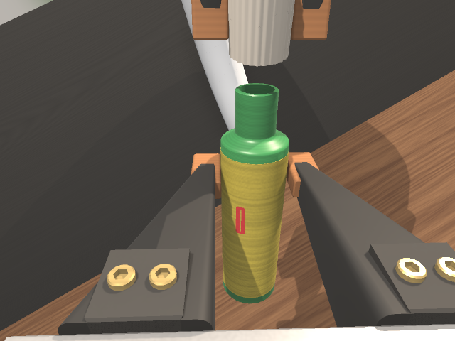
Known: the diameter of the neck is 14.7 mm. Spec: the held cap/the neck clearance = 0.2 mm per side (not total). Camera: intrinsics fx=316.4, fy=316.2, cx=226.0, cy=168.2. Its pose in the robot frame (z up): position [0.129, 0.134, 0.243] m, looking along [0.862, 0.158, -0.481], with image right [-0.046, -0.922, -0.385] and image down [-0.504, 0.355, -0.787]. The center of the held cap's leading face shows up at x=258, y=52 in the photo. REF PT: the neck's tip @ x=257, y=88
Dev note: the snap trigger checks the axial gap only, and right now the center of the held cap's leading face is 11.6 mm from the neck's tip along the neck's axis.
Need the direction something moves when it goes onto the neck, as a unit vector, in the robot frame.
[0.00, 0.38, -0.92]
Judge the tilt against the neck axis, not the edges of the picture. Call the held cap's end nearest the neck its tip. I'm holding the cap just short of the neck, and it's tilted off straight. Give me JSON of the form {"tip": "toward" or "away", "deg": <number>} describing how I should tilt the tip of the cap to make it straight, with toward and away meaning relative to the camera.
{"tip": "toward", "deg": 13}
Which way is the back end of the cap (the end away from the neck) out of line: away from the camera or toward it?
Toward it
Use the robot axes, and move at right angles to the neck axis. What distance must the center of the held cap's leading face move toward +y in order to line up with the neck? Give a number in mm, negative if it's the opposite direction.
0.0
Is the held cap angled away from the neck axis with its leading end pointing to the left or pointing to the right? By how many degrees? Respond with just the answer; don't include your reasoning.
1° left
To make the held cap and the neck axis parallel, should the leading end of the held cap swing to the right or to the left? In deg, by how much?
1° right
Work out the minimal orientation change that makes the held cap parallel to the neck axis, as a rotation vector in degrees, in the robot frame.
[1, 12, 5]
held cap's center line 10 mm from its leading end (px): x=260, y=19
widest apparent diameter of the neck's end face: 44 px
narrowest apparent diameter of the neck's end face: 12 px
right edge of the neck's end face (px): x=278, y=89
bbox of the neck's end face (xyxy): [235, 83, 278, 95]
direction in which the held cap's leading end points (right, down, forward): [0.02, 0.72, 0.69]
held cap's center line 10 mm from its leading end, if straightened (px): x=259, y=18
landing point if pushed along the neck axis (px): x=256, y=88
